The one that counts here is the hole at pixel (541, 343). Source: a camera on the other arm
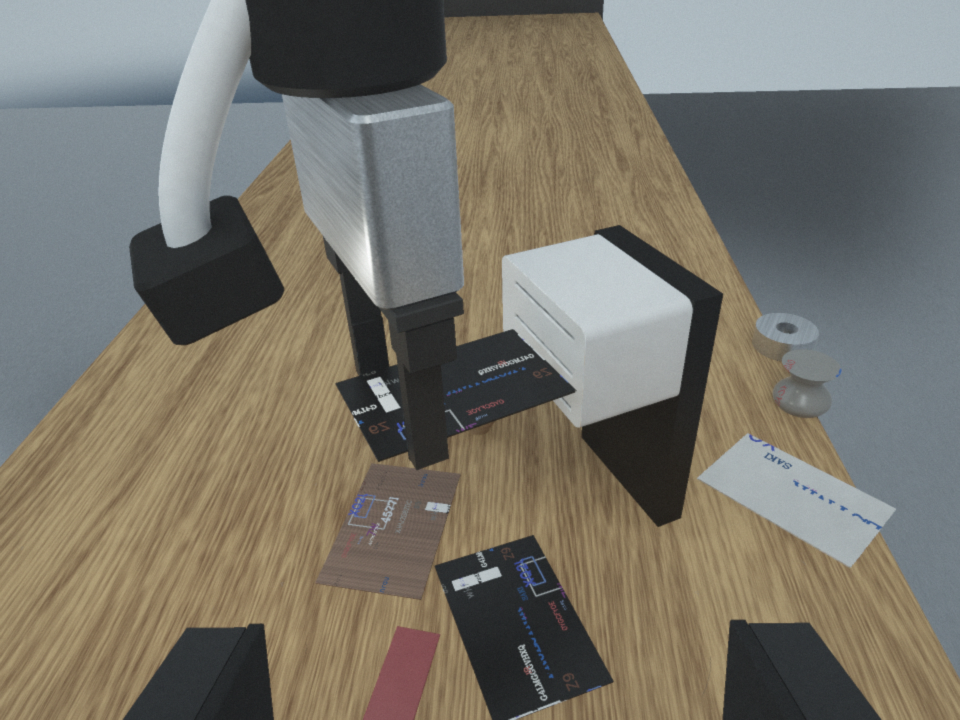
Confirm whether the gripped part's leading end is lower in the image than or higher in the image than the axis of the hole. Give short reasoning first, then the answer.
Leading end at (543, 358), hole at (541, 343)
Gap along the axis ≈ 5.0 mm
Pushed straight in, it lands at (553, 355)
Its miss has a component of 14.7 px down in the image
Scale that way ≈ 2.24 px/mm
Offset = 14.7 / 2.24 = 6.6 mm
Answer: lower
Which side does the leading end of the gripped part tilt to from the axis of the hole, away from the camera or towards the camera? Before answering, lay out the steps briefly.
If it were straight, the gripped part would be seen about 67° from end-on
It's seen about 65° from end-on
Its tail end leans 67 - 65 = 2° towards the camera, so its leading end points away from the camera
Answer: away
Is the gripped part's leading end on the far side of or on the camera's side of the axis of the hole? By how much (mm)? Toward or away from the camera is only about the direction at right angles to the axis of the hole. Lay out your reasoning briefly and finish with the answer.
Leading end at (543, 358), hole at (541, 343)
Gap along the axis ≈ 5.0 mm
Pushed straight in, it lands at (553, 355)
Its miss has a component of 7.9 px towards the camera
Scale that way ≈ 0.9 px/mm
Offset = 7.9 / 0.9 = 8.8 mm
Answer: camera's side, 8.8 mm
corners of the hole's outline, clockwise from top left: (515, 314), (571, 372), (570, 376), (515, 317)
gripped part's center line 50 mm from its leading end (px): (438, 392)
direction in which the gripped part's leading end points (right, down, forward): [0.89, -0.28, 0.34]
